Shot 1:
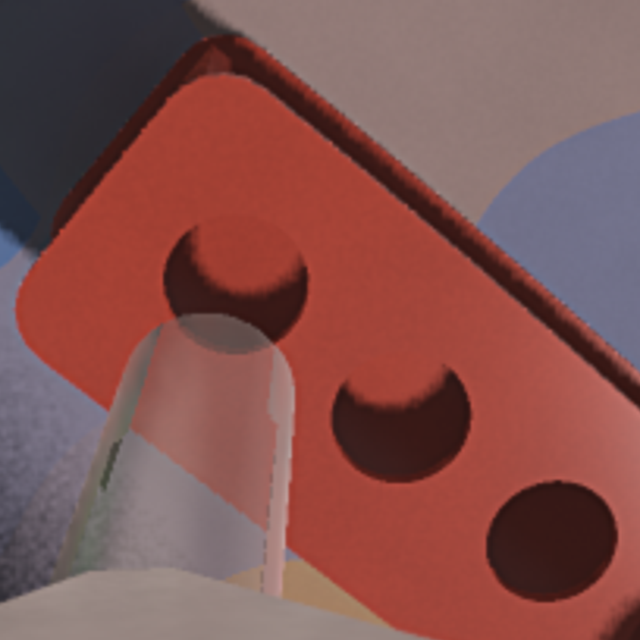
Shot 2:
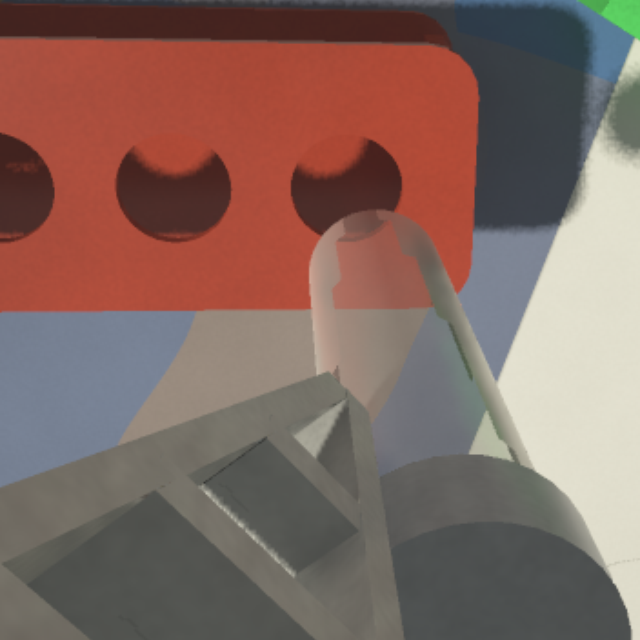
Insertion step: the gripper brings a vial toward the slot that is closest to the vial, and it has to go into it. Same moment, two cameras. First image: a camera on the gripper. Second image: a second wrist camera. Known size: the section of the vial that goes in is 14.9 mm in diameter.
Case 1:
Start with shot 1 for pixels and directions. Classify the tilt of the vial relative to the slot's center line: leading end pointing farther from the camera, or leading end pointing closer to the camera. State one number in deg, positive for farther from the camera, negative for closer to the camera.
-1
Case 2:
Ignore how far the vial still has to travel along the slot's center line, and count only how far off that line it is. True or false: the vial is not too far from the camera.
True
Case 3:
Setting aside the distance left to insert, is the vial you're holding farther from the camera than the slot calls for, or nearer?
Nearer
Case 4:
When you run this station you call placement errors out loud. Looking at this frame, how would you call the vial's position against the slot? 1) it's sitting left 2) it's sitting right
1
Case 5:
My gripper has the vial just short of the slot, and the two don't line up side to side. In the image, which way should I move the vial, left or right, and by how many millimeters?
Right, 2.1 mm
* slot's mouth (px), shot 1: (235, 285)
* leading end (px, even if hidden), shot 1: (208, 391)
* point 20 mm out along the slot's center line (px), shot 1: (234, 345)
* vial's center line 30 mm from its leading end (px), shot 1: (174, 553)
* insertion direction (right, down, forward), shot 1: [0.05, -0.40, 0.92]
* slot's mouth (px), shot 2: (347, 189)
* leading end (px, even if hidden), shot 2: (374, 270)
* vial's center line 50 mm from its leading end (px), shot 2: (426, 474)
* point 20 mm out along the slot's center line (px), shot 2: (351, 233)
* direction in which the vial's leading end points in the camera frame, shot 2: [-0.13, -0.30, 0.94]
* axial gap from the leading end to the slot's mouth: 35.1 mm
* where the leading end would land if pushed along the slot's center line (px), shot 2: (362, 185)
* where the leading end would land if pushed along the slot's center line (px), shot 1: (216, 276)
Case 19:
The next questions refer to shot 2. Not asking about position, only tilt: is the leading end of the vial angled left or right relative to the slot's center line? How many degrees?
left, 2°
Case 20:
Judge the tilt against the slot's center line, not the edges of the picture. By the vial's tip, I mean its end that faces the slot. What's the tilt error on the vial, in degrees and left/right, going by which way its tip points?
2° left
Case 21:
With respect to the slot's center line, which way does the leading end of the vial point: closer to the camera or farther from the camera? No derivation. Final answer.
farther
